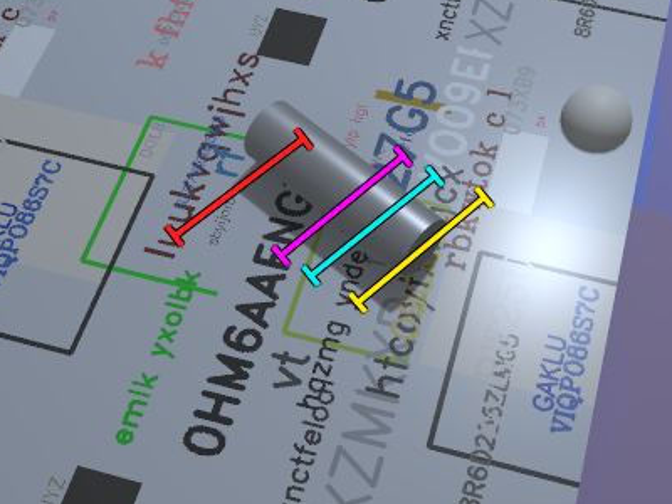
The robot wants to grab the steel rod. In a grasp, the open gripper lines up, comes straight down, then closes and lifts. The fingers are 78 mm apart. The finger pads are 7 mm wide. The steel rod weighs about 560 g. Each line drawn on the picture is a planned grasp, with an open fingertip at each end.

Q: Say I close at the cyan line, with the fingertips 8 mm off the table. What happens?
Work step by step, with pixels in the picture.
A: Open fingertips: (310, 275) and (434, 176)
Way in: clear.
The fingers overlap it by 23 mm from their tips.
Width at the pads: 30 mm
Once gripped, the pads press on it head-on.
Weight: about 560 g
Center of mass: (343, 186), 21 mm horizontally from the middle of where it's gripped
The pads can hold that.
Answer: It's held firmly, and lifts cleanly.
